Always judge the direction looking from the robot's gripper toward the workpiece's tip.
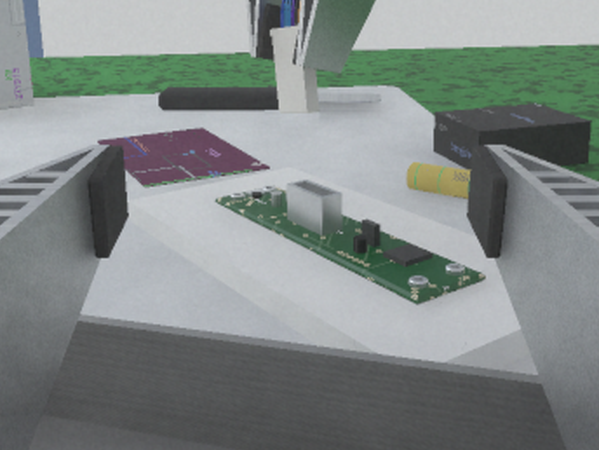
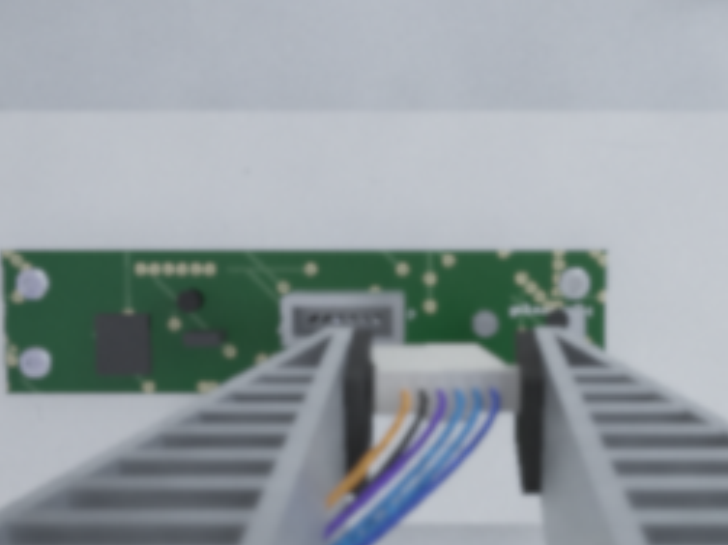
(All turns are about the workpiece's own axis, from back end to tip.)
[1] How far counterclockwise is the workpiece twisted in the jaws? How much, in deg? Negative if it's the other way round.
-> 0.0
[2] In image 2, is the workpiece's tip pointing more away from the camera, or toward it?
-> Away
